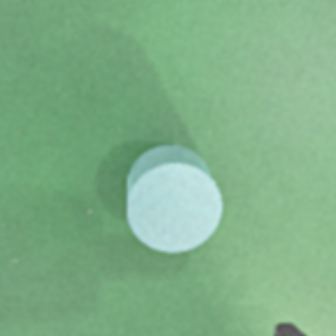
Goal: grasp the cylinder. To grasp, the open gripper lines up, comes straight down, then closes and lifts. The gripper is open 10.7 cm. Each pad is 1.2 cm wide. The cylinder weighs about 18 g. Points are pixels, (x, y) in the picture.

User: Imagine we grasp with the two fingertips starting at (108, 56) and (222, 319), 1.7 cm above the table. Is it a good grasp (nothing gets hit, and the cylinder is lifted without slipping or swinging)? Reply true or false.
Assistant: true
